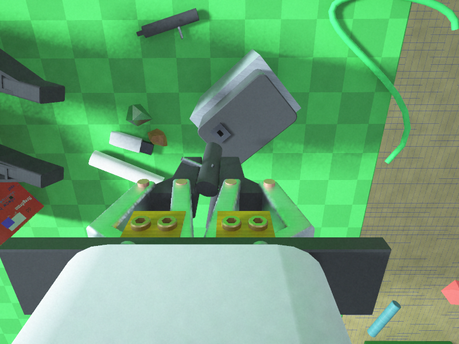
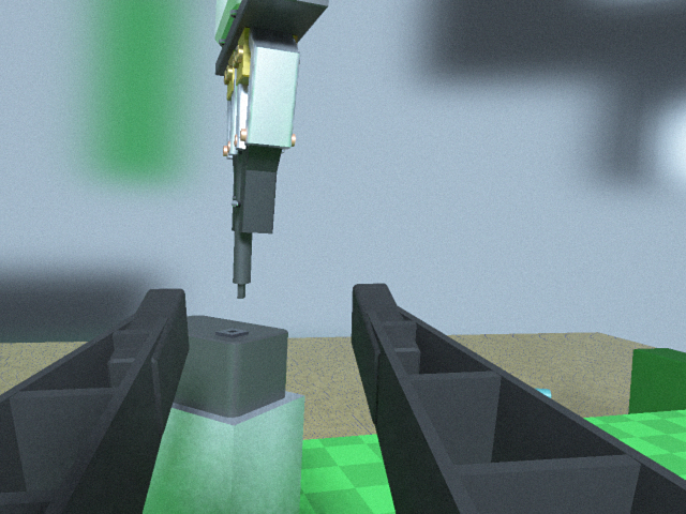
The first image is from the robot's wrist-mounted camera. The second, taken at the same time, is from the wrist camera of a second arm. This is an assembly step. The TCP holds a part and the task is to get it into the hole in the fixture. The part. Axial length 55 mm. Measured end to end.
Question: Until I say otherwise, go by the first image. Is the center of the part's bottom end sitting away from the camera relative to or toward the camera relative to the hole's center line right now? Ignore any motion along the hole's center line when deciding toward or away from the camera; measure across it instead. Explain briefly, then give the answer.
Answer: The first image: tip at (214, 144), hole at (220, 133)
The second image: tip at (241, 298), hole at (232, 331)
Let g be the gap along the axis, d the offset away from the first image's camera, and s the offset to the right in the first image
s ≈ -2.5 mm
In the first image it looks 6.9 mm out along the axis: 0.3 g + 0.95 d + 0.02 s = 6.9
In the second image it looks 13.0 mm out along the axis: 0.98 g + 0.2 s = 13.0
Solving: g = 13.8 mm, d = 3.0 mm
=> away
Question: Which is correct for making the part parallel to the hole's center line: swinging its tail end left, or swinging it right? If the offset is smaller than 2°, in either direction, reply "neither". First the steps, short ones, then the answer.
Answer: Tip at (214, 144)
50 mm back along its center line: (207, 183)
If it were straight, that would be at (208, 184)
The difference has a component of 1.0 px left
At about 2.34 px/mm, that's 1.0 / 2.34 = 0.4 mm
Its tail end leans asin(0.4 / 50) = 0° that way
=> neither
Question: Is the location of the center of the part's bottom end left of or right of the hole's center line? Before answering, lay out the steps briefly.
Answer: Tip at (214, 144), hole at (220, 133)
Gap along the axis ≈ 13.8 mm
Pushed straight in, it lands at (215, 137)
Its miss has a component of 4.0 px left
Scale that way ≈ 1.61 px/mm
Offset = 4.0 / 1.61 = 2.5 mm
=> left
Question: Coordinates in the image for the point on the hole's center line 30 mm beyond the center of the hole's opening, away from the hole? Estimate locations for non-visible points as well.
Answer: (218, 150)
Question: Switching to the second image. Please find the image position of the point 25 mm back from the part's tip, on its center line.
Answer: (243, 234)
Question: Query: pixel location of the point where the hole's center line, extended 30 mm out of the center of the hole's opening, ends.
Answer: (235, 256)
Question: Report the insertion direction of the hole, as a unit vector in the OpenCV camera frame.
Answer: [-0.05, 1.00, 0.05]
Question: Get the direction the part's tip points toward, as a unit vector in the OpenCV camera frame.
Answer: [-0.04, 1.00, 0.06]
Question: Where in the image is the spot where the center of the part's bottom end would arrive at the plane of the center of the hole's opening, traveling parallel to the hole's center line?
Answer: (239, 332)
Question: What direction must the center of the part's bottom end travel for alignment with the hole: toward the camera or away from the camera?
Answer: away
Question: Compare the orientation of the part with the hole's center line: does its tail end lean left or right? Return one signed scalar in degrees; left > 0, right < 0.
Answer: 0
